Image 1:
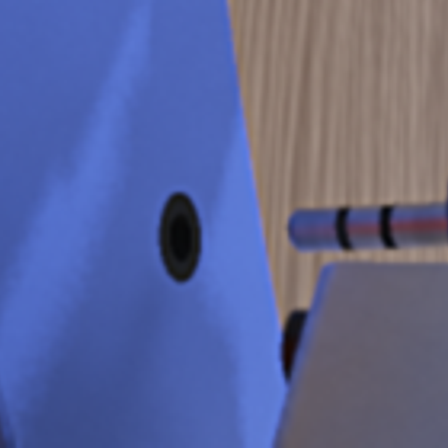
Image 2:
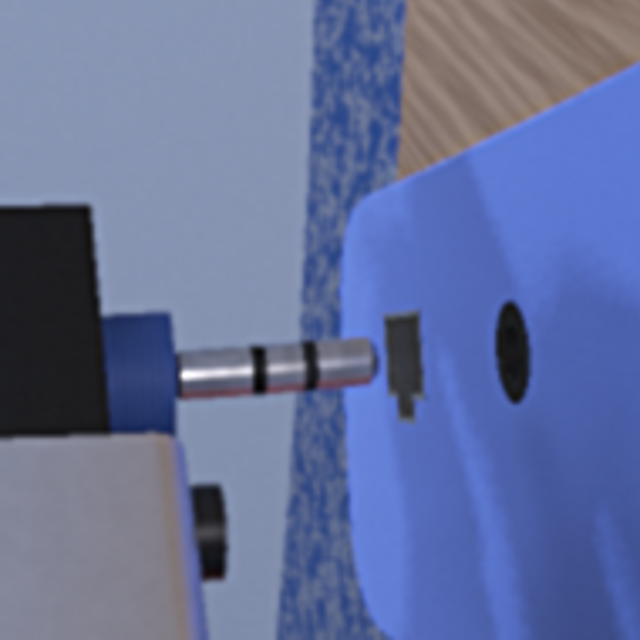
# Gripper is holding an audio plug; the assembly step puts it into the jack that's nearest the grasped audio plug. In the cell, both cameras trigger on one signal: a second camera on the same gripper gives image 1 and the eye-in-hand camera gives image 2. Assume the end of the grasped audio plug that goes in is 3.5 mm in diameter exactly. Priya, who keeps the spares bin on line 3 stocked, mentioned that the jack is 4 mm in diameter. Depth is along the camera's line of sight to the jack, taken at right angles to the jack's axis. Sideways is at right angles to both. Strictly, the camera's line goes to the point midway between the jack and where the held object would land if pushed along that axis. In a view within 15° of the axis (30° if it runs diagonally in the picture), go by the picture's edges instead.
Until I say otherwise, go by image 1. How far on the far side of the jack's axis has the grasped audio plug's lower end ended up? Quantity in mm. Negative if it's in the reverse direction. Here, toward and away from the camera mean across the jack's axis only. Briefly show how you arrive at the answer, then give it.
Image 1: leading end at (293, 230), jack at (180, 237)
Image 2: leading end at (375, 359), jack at (512, 352)
Let g be the gap along the axis, d the offset away from image 1's camera, and s the offset downward in image 1
s ≈ -0.9 mm
In image 1 it looks 8.7 mm out along the axis: 0.89 g + 0.46 d = 8.7
In image 2 it looks -0.5 mm across the axis (down is positive): -0.93 d + 0.37 s = -0.5
Solving: g = 9.7 mm, d = 0.2 mm
Final answer: 0.2
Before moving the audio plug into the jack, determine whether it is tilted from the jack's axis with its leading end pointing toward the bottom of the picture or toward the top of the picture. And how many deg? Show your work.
Leading end at (293, 230)
10 mm back along its center line: (415, 225)
If it were straight, that would be at (416, 231)
The difference has a component of 5.3 px toward the top of the picture
At about 13.03 px/mm, that's 5.3 / 13.03 = 0.4 mm
Its back end leans asin(0.4 / 10) = 2° that way, so its leading end points toward the bottom of the picture
Final answer: 2 deg down
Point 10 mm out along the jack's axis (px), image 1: (296, 241)
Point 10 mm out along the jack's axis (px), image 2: (374, 367)
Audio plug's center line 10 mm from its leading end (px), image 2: (230, 372)
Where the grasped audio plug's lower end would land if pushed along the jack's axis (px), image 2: (508, 345)
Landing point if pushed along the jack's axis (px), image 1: (181, 226)
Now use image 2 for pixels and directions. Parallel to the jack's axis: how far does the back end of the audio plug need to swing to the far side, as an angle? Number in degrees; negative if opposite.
-3
